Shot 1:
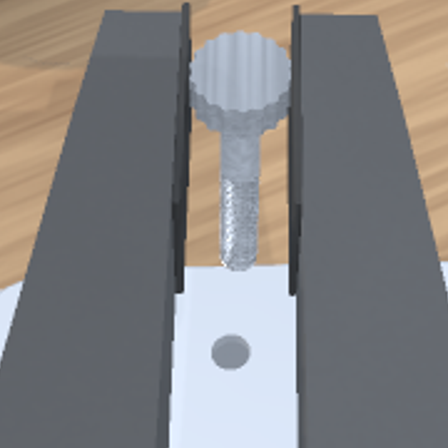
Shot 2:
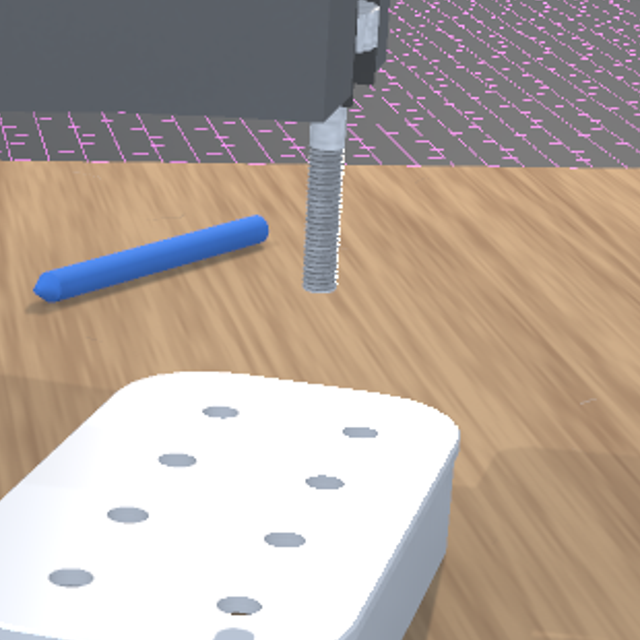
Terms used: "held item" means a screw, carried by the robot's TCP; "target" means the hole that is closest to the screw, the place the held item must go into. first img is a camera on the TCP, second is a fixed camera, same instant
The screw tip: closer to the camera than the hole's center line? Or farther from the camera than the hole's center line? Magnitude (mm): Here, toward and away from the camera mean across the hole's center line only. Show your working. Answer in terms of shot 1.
Shot 1: tip at (238, 256), hole at (230, 352)
Shot 2: tip at (319, 288), hole at (325, 482)
Let g be the gap along the axis, d the offset away from shot 1's camera, and s the offset to the right in shot 1
s ≈ 2.0 mm
In shot 1 it looks 9.8 mm out along the axis: 0.48 g + 0.88 d - 0.01 s = 9.8
In shot 2 it looks 21.7 mm out along the axis: 0.93 g - 0.04 d - 0.37 s = 21.7
Solving: g = 24.0 mm, d = -2.0 mm
Answer: Closer, 2.0 mm

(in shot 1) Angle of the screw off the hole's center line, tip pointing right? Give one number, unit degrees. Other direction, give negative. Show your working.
Tip at (238, 256)
30 mm back along its center line: (241, 83)
If it were straight, that would be at (222, 83)
The difference has a component of 18.4 px right
At about 10.81 px/mm, that's 18.4 / 10.81 = 1.7 mm
Its tail end leans asin(1.7 / 30) = 3° that way, so its tip points left
Answer: -3

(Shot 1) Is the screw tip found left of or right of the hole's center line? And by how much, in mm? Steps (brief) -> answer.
Tip at (238, 256), hole at (230, 352)
Gap along the axis ≈ 24.0 mm
Pushed straight in, it lands at (248, 364)
Its miss has a component of 16.4 px right
Scale that way ≈ 8.4 px/mm
Offset = 16.4 / 8.4 = 2.0 mm
Answer: Right, 2.0 mm

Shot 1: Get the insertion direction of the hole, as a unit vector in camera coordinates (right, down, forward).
[0.03, 0.67, 0.75]

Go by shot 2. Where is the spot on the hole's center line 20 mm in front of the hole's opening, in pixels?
(336, 318)

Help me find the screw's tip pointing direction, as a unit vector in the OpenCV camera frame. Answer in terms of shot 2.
[-0.05, 0.92, 0.39]

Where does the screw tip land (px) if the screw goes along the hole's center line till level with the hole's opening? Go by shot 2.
(306, 486)
